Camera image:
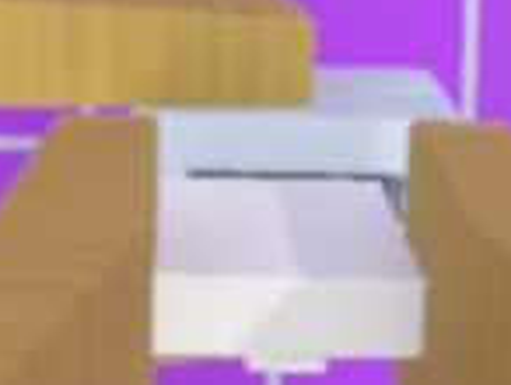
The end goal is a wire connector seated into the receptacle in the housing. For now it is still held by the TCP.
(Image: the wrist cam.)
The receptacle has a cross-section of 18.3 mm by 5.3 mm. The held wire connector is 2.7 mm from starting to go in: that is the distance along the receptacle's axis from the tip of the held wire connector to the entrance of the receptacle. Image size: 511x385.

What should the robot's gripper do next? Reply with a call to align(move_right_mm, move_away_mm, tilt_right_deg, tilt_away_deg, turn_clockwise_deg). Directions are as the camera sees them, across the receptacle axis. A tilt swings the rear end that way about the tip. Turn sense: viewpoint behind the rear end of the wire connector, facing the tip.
align(2.2, 0.7, 0, 0, 0)

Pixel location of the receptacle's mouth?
(295, 202)

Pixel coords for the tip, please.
(269, 207)

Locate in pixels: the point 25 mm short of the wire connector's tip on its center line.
(285, 301)

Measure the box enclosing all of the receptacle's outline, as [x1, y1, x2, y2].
[186, 169, 404, 233]

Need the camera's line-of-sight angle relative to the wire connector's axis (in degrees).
15°

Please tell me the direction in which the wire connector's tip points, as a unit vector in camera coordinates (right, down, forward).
[-0.01, -0.26, 0.97]

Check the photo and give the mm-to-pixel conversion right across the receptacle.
11.8

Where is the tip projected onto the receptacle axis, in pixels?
(296, 210)

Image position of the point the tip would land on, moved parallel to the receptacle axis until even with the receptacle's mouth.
(268, 199)
